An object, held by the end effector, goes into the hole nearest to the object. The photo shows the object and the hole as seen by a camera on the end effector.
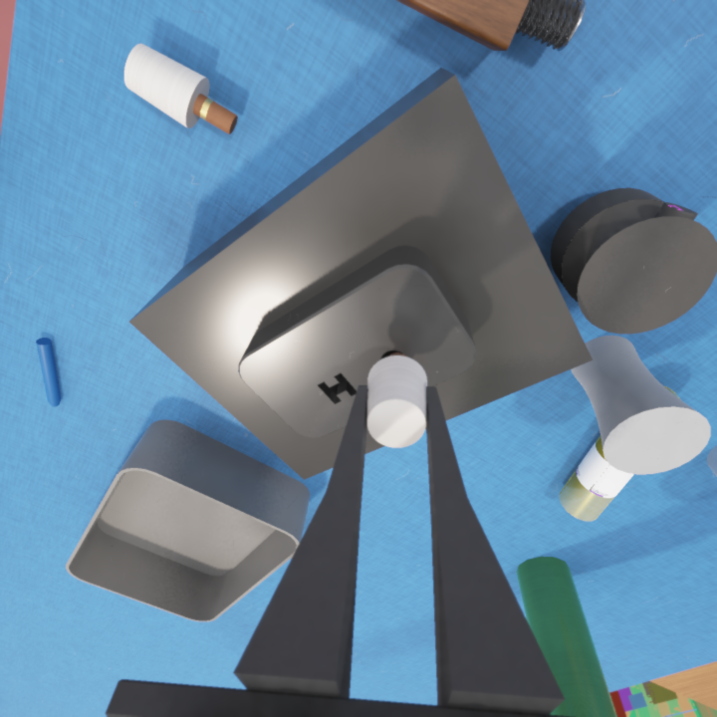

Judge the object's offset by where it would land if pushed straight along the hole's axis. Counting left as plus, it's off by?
-1.7 mm
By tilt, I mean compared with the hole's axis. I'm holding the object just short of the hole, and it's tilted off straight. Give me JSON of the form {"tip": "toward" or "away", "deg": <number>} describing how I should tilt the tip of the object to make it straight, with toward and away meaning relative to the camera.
{"tip": "toward", "deg": 9.4}
